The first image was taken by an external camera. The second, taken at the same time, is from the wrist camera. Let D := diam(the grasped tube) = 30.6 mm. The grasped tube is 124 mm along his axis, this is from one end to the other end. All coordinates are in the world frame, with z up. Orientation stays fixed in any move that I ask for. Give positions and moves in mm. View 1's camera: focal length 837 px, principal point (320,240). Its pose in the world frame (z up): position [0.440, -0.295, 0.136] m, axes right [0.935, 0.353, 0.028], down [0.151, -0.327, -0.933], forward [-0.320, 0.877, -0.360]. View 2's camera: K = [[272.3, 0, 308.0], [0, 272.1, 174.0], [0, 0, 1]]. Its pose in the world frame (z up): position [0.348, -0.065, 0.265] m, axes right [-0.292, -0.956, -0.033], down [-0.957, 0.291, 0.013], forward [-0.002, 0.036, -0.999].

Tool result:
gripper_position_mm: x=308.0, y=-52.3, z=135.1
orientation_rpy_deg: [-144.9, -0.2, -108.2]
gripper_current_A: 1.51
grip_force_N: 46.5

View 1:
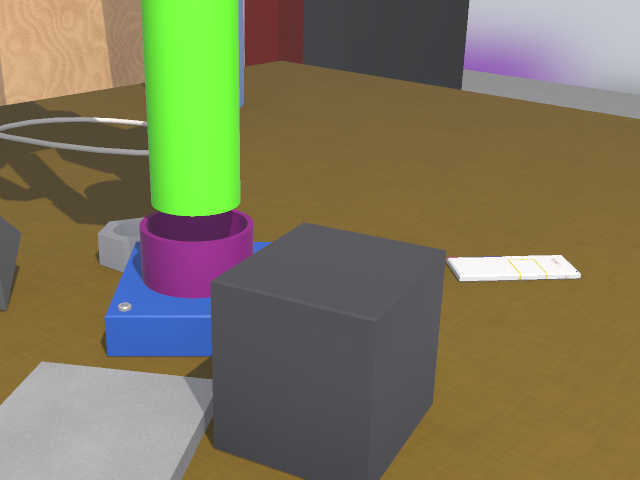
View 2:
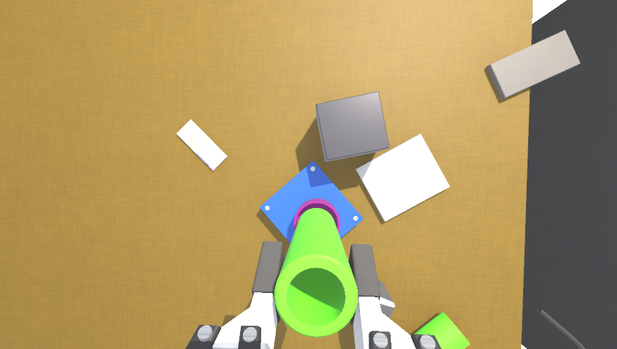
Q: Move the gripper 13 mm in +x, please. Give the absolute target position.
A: x=321.0, y=-52.3, z=135.1

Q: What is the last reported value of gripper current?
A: 1.51 A

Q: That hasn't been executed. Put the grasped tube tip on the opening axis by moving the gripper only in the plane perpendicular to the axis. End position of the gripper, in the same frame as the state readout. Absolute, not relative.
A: x=308.5, y=-53.0, z=135.1
